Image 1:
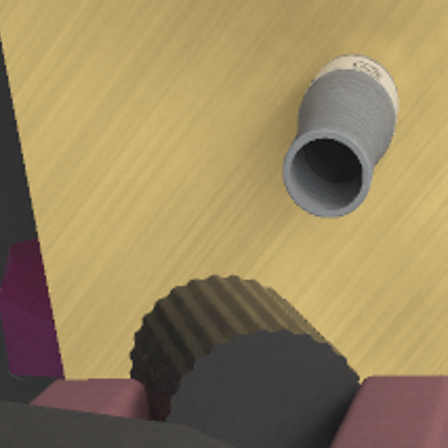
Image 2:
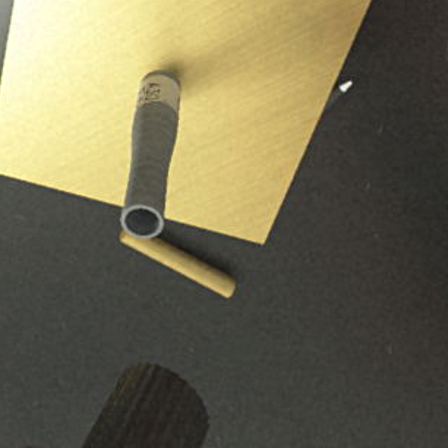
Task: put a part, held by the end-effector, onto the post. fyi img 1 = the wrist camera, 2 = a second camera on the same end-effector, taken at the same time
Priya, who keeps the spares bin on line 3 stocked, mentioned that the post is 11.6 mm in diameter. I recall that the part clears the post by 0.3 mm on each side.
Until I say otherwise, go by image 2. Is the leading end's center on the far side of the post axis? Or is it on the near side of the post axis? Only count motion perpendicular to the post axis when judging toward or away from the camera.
near side
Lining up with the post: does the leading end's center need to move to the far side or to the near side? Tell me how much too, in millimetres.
far side, 7 mm
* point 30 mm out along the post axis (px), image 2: [129, 319]
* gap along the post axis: 52 mm
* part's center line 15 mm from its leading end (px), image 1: [257, 410]
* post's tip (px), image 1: [327, 174]
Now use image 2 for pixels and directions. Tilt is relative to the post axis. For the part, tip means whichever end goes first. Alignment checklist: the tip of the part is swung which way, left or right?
right
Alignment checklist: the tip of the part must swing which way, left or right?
left
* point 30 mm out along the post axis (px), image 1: [307, 227]
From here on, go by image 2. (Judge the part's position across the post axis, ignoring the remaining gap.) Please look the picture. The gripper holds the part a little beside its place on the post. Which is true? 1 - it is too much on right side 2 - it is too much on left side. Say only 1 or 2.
1
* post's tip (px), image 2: [142, 222]
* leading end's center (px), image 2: [163, 403]
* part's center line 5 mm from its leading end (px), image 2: [152, 427]
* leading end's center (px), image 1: [223, 363]
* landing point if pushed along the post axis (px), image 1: [278, 238]
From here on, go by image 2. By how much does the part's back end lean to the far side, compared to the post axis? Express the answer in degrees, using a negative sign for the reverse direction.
-3
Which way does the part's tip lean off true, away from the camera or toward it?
Away
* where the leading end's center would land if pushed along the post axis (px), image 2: [176, 206]
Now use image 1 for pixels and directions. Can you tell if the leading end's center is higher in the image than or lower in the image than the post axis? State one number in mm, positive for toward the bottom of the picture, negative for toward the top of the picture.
8
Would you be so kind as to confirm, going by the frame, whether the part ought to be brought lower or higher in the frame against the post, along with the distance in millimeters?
Higher, 8 mm
